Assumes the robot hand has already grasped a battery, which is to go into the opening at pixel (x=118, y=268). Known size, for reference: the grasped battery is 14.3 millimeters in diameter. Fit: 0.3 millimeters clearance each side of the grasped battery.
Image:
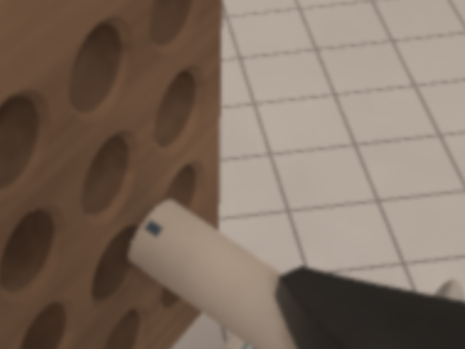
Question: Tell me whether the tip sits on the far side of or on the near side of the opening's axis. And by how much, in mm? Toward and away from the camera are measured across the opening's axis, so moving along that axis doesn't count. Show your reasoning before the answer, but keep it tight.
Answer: Tip at (150, 230), opening at (118, 268)
Gap along the axis ≈ 2.1 mm
Pushed straight in, it lands at (140, 226)
Its miss has a component of 3.4 px to the far side
Scale that way ≈ 2.28 px/mm
Offset = 3.4 / 2.28 = 1.5 mm
Answer: Far side, 1.5 mm
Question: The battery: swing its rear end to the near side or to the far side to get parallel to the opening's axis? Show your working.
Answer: If it were straight, the battery would be seen about 65° from end-on
It's seen about 72° from end-on
Its rear end leans 72 - 65 = 7° to the far side, so its tip points to the near side
Answer: Near side
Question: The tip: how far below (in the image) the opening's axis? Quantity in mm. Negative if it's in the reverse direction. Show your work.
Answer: Tip at (150, 230), opening at (118, 268)
Gap along the axis ≈ 2.1 mm
Pushed straight in, it lands at (140, 226)
Its miss has a component of 47.3 px toward the top of the picture
Scale that way ≈ 5.19 px/mm
Offset = 47.3 / 5.19 = 9.1 mm
Answer: -9.1
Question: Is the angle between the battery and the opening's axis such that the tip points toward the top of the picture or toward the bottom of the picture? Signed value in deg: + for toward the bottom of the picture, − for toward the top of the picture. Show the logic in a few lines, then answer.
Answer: Tip at (150, 230)
20 mm back along its center line: (234, 288)
If it were straight, that would be at (240, 269)
The difference has a component of 19.6 px toward the bottom of the picture
At about 5.4 px/mm, that's 19.6 / 5.4 = 3.6 mm
Its rear end leans asin(3.6 / 20) = 10° that way, so its tip points toward the top of the picture
Answer: -10
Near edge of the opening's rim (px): (102, 261)
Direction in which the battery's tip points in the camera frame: [-0.77, -0.56, 0.30]
